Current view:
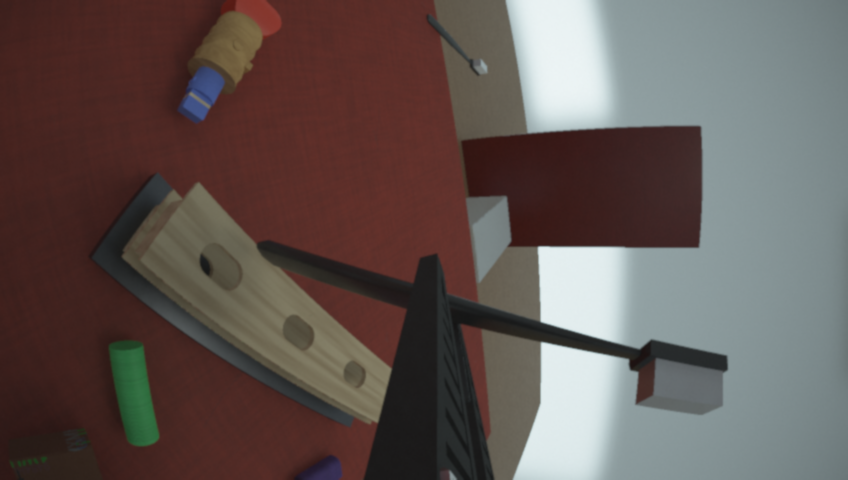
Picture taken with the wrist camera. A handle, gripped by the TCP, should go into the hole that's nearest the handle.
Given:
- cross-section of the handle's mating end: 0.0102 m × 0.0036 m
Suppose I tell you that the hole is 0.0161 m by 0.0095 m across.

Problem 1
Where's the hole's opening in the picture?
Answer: (221, 267)
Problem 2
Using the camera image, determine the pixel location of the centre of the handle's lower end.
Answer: (261, 249)
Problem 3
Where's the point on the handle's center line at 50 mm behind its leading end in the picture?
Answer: (427, 301)
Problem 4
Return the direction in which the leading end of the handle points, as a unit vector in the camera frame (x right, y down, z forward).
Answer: [-0.94, -0.24, 0.23]
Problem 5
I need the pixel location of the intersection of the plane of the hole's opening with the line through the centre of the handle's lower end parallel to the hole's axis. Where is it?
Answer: (248, 249)
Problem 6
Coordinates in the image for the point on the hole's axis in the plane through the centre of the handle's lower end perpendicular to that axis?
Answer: (233, 268)
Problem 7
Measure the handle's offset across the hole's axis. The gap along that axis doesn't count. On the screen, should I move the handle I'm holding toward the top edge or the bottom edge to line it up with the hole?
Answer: bottom
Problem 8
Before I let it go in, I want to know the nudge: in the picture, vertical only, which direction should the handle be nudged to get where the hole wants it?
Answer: Down
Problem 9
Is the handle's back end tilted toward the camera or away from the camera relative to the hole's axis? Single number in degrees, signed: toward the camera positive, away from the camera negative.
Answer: -17
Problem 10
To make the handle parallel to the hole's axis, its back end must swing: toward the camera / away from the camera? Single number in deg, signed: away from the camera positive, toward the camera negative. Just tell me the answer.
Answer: -17
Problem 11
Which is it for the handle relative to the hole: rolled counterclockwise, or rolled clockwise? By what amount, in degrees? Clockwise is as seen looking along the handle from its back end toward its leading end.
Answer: Clockwise, 1°
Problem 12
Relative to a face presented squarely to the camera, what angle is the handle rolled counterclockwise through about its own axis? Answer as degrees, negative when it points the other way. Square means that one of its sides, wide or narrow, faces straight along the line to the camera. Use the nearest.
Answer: -26
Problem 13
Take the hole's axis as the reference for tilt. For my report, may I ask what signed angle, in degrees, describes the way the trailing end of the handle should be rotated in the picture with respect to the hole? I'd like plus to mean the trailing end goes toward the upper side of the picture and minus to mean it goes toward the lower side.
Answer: +12°
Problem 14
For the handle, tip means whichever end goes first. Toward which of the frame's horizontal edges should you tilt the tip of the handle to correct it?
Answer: Toward the bottom edge
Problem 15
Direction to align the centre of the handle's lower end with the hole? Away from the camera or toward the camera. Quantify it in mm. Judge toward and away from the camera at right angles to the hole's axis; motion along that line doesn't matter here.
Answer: Toward, 9 mm
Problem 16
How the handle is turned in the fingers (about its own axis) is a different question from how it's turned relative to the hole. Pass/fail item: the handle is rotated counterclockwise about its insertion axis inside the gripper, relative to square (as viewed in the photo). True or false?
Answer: True
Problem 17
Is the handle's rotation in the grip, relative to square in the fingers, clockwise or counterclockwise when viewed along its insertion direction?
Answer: Counterclockwise
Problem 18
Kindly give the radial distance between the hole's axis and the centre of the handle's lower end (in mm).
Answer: 11 mm
